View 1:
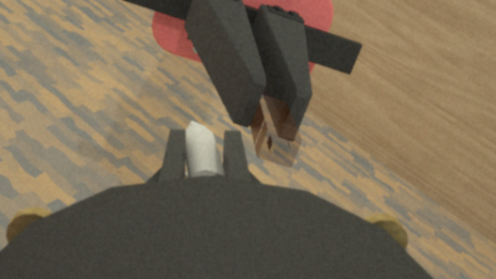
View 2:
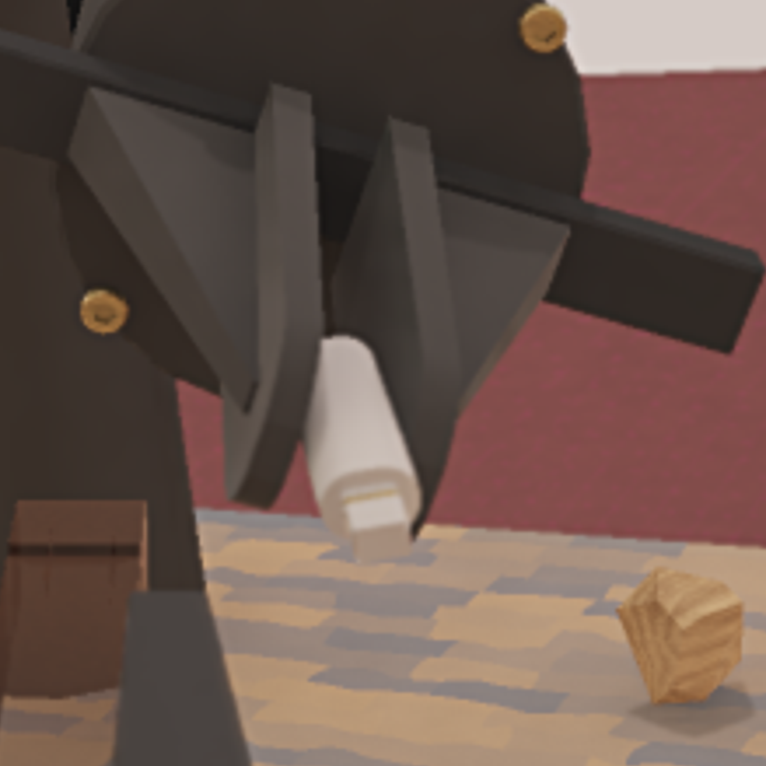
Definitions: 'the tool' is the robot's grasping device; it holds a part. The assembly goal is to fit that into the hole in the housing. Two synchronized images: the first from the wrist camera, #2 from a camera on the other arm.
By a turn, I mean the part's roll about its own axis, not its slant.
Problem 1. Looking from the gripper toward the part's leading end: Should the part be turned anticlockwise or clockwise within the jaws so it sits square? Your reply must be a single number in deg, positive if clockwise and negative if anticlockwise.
-25
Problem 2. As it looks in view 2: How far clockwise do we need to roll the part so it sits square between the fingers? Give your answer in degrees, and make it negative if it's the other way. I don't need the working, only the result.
+25
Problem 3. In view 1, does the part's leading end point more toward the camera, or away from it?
Away
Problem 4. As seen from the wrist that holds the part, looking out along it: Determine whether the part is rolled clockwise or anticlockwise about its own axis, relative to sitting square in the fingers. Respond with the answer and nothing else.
Clockwise
